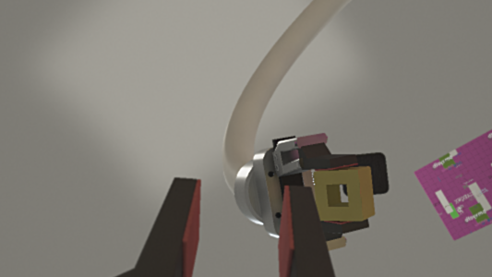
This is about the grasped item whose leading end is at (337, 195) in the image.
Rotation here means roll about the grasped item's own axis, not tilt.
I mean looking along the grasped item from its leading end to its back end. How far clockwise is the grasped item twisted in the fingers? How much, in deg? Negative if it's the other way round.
5
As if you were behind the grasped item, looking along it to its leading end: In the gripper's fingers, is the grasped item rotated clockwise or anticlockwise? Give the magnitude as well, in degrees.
anticlockwise, 5°
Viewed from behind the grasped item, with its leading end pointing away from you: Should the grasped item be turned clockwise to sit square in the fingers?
yes
